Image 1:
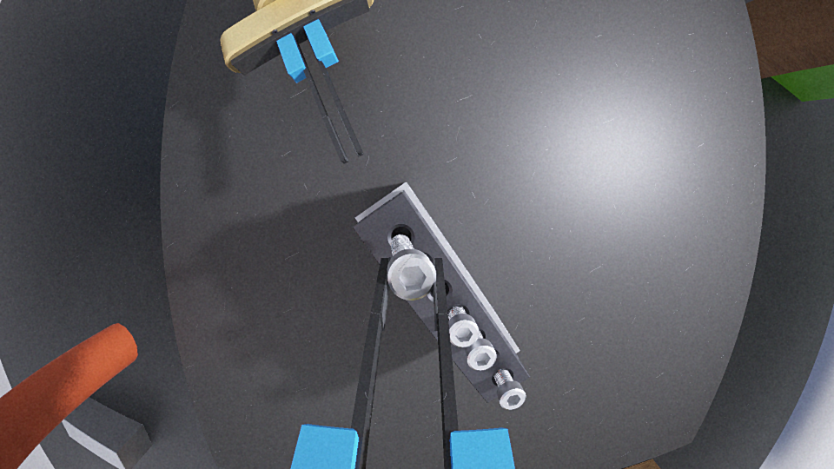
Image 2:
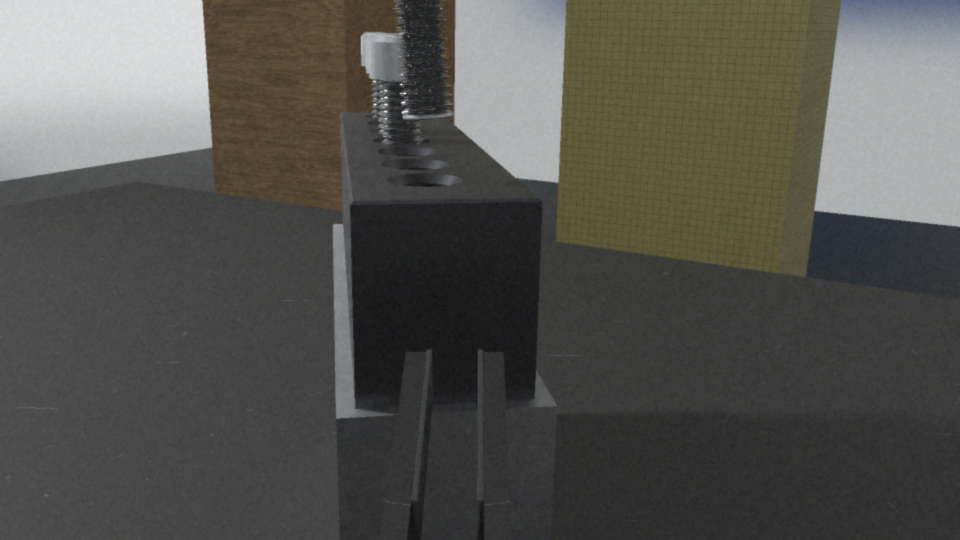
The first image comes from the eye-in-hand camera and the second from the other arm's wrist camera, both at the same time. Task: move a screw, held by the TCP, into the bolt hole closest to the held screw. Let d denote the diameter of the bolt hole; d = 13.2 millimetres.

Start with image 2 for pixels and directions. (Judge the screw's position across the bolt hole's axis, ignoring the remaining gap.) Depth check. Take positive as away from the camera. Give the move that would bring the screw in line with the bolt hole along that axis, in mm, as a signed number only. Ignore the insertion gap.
-2

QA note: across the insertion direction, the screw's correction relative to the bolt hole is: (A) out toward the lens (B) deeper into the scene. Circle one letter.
A

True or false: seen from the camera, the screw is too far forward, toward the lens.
False

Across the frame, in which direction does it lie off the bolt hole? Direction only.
right

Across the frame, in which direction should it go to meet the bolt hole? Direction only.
left

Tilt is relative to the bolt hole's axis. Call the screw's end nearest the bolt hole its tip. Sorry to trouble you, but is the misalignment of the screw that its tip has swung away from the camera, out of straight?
No

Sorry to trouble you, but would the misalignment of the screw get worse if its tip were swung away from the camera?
No

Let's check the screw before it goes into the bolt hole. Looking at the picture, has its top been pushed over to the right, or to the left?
Left

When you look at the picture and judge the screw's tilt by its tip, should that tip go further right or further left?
The tip should go further left.
